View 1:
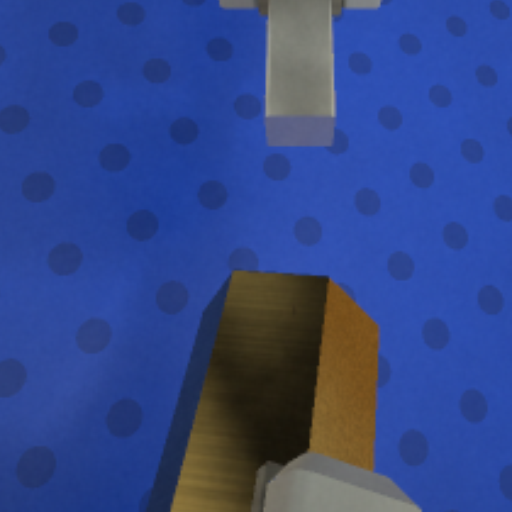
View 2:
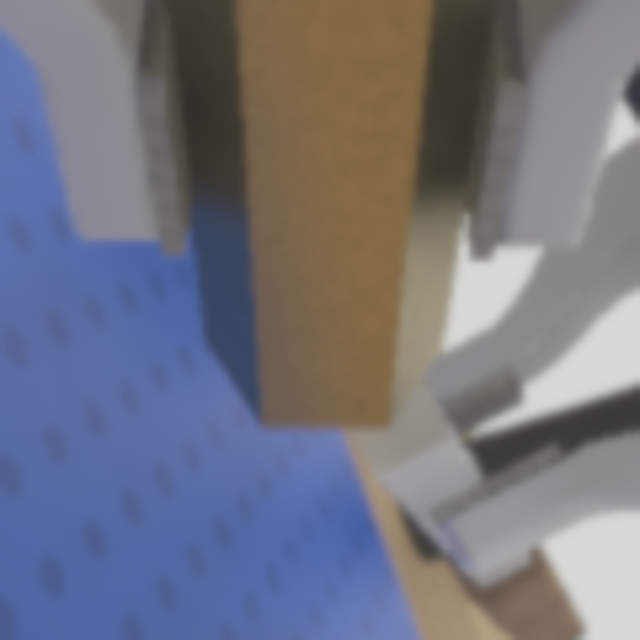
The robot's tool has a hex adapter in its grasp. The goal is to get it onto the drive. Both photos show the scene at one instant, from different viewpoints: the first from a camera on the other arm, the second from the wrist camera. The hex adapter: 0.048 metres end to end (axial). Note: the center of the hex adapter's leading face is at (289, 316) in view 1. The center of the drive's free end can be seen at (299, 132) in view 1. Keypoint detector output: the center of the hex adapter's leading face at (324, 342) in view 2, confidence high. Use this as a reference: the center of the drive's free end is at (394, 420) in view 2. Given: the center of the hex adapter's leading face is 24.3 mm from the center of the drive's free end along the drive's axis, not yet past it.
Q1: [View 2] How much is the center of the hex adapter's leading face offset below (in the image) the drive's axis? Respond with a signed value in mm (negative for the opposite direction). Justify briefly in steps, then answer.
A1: Leading end at (324, 342), drive at (394, 420)
Gap along the axis ≈ 24.3 mm
Pushed straight on, it lands at (380, 414)
Its miss has a component of 6.3 px up in the image
Scale that way ≈ 8.98 px/mm
Offset = 6.3 / 8.98 = 0.7 mm
Answer: -0.7
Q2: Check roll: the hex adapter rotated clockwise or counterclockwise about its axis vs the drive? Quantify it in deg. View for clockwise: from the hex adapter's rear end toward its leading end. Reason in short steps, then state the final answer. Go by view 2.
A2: Across its leading end, its midline runs from (233, 386) to (412, 301)
Matched to the drive, that would run from (227, 377) to (418, 309)
So it's rolled about 7° counterclockwise
Answer: 7° counterclockwise
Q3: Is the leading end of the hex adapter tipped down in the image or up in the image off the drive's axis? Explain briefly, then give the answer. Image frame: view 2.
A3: Leading end at (324, 342)
30 mm back along its center line: (329, 95)
If it were straight, that would be at (215, 202)
The difference has a component of 108.9 px up in the image
At about 13.21 px/mm, that's 108.9 / 13.21 = 8.2 mm
Its rear end leans asin(8.2 / 30) = 16° that way, so its leading end points down in the image
Answer: down
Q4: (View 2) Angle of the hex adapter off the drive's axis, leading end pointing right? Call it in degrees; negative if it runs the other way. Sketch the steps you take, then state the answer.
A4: Leading end at (324, 342)
30 mm back along its center line: (329, 95)
If it were straight, that would be at (215, 202)
The difference has a component of 104.4 px right
At about 14.04 px/mm, that's 104.4 / 14.04 = 7.4 mm
Its rear end leans asin(7.4 / 30) = 14° that way, so its leading end points left
Answer: -14
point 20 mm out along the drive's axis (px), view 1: (299, 278)
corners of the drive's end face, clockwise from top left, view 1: (264, 116), (335, 116), (332, 146), (267, 146)
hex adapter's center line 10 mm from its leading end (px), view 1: (275, 401)
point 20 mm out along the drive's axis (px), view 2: (351, 363)
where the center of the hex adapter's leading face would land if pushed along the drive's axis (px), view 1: (291, 135)
